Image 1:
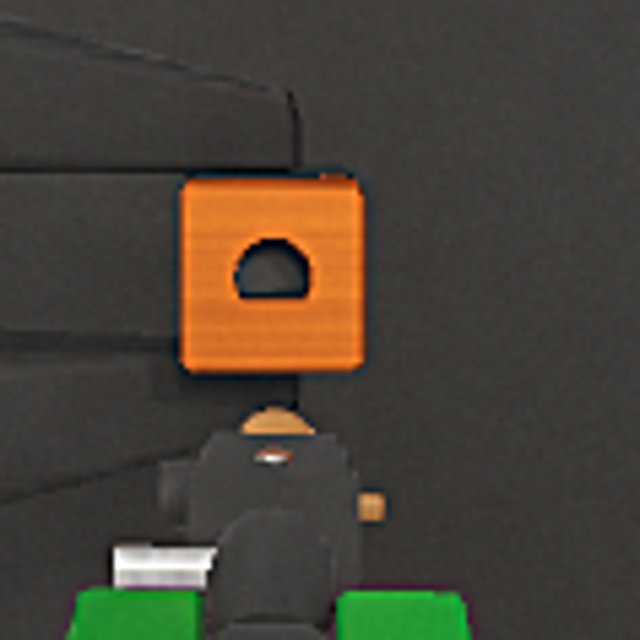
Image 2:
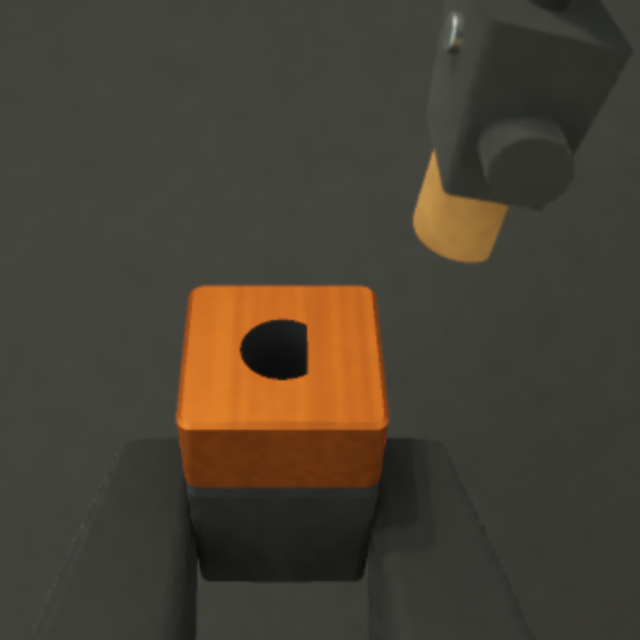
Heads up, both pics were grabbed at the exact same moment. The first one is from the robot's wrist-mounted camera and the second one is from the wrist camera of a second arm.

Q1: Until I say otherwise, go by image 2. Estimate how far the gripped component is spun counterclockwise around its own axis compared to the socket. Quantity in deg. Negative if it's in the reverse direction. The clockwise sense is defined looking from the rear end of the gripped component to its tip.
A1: -1
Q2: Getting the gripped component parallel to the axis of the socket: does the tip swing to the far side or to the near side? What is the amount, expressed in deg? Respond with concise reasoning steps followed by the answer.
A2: Tip at (456, 233)
10 mm back along its center line: (498, 111)
If it were straight, that would be at (477, 106)
The difference has a component of 0.5 px to the near side
At about 7.85 px/mm, that's 0.5 / 7.85 = 0.1 mm
Its rear end leans asin(0.1 / 10) = 1° that way, so its tip points to the far side
Final answer: Near side, 1°
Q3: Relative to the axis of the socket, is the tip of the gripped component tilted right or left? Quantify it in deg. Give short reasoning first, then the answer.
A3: Tip at (456, 233)
10 mm back along its center line: (498, 111)
If it were straight, that would be at (477, 106)
The difference has a component of 21.3 px right
At about 16.35 px/mm, that's 21.3 / 16.35 = 1.3 mm
Its rear end leans asin(1.3 / 10) = 7° that way, so its tip points left
Final answer: Left, 7°
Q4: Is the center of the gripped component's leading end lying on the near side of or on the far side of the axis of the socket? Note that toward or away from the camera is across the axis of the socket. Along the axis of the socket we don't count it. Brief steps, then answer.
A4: Tip at (456, 233), socket at (282, 348)
Gap along the axis ≈ 11.5 mm
Pushed straight in, it lands at (435, 350)
Its miss has a component of 13.9 px to the far side
Scale that way ≈ 9.24 px/mm
Offset = 13.9 / 9.24 = 1.5 mm
Final answer: Far side
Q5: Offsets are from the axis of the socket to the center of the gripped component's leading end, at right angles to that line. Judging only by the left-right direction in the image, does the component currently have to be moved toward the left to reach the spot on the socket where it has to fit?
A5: Yes
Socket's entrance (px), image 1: (273, 277)
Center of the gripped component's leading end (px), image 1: (275, 447)
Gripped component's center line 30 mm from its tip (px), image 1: (271, 596)
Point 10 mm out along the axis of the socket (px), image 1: (274, 292)
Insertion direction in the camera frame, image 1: [-0.02, 0.08, 1.00]
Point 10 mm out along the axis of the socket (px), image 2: (282, 246)
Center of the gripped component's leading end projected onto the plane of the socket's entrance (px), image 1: (273, 421)
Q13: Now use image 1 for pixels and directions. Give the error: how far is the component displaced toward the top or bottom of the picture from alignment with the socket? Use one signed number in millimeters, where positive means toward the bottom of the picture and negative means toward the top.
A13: +11.8 mm
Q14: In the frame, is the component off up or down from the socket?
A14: down
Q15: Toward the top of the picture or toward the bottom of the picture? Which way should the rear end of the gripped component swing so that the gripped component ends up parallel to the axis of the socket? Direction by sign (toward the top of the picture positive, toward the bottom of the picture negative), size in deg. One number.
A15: 7
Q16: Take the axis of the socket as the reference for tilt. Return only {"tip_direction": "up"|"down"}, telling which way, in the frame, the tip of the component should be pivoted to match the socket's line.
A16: {"tip_direction": "down"}
